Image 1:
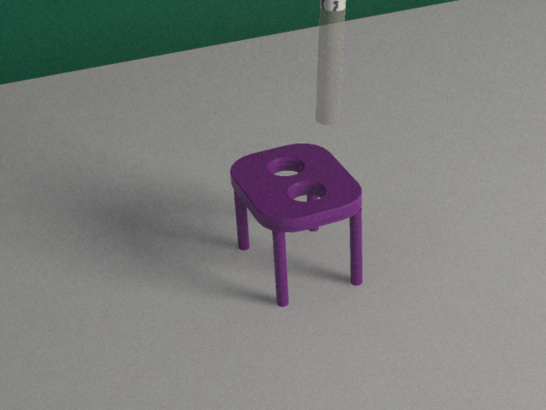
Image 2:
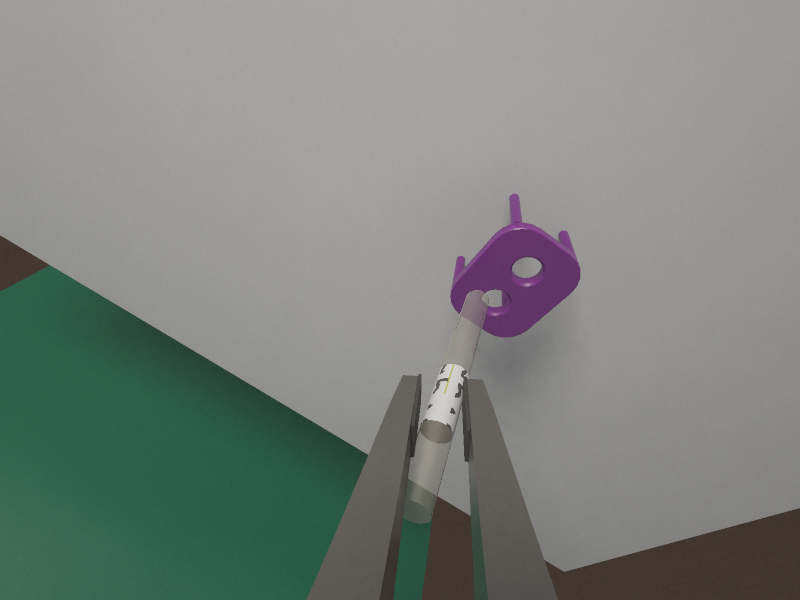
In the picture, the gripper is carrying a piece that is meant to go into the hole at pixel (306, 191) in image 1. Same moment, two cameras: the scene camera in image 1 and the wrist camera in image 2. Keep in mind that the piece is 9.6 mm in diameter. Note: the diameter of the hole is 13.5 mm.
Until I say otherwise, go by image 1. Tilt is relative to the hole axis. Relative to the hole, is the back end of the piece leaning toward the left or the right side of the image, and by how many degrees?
Toward the right side, 4 degrees
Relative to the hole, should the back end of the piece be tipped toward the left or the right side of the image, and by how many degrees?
Toward the left side, 4 degrees
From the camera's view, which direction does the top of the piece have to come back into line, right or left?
Left
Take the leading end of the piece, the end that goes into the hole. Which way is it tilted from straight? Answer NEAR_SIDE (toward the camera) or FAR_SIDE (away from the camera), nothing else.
NEAR_SIDE
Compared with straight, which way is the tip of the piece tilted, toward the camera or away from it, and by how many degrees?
Toward the camera, 6°
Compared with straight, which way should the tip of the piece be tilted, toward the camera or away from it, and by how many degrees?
Away from the camera, 6°
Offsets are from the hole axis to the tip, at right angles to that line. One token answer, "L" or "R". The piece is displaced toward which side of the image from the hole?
R
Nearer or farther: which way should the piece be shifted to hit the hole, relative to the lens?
Nearer
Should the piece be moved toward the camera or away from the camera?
toward the camera
